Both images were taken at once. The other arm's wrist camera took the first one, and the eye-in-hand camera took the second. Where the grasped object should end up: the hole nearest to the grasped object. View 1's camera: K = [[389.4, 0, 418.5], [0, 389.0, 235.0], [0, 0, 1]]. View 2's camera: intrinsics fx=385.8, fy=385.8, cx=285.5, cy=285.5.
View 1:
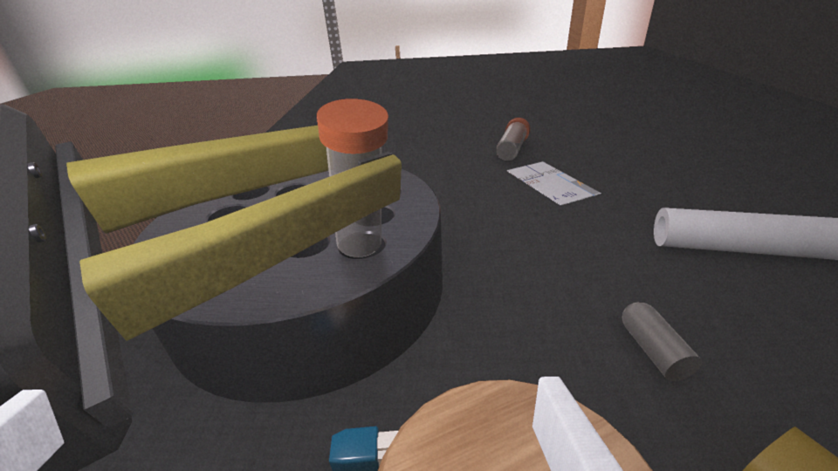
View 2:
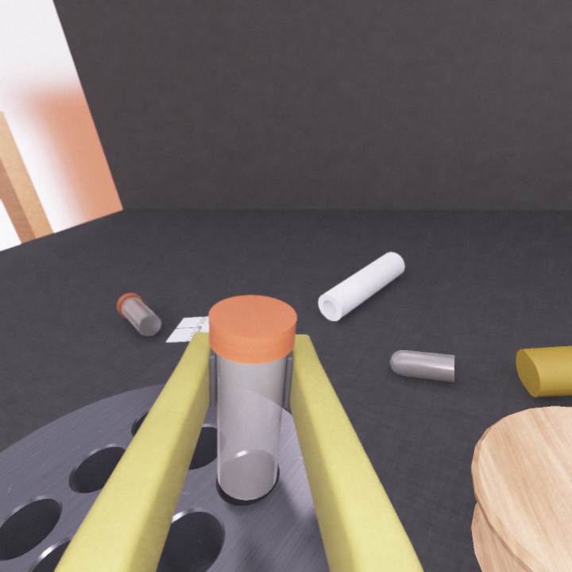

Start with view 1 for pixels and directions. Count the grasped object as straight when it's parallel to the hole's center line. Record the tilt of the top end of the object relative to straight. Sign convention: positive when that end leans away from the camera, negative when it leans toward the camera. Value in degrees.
-12°
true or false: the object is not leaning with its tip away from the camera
false
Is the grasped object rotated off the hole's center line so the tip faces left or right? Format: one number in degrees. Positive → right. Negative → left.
-5
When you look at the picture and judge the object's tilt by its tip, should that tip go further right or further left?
The tip should go further right.
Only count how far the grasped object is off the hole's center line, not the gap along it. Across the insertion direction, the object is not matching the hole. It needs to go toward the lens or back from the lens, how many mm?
Back from the lens, 1.0 mm.
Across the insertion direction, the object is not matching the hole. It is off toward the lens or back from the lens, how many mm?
Toward the lens, 1.0 mm.
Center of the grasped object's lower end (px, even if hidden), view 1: (359, 242)
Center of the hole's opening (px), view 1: (362, 244)
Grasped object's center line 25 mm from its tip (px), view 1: (357, 207)
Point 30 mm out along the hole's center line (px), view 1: (354, 196)
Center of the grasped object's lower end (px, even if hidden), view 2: (247, 474)
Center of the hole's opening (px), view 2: (247, 475)
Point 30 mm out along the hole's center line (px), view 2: (232, 421)
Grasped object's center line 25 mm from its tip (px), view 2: (249, 428)
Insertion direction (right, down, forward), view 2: [0.16, 0.90, 0.41]
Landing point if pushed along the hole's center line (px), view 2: (248, 479)
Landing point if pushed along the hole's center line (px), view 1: (359, 245)
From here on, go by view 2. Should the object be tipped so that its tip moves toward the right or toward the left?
Its tip should move toward the right.
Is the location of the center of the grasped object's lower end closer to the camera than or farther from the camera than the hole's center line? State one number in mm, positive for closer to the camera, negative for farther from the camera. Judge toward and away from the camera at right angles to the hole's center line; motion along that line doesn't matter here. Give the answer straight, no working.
1.8
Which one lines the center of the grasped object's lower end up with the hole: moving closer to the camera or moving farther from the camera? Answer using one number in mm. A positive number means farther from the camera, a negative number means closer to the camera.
1.8
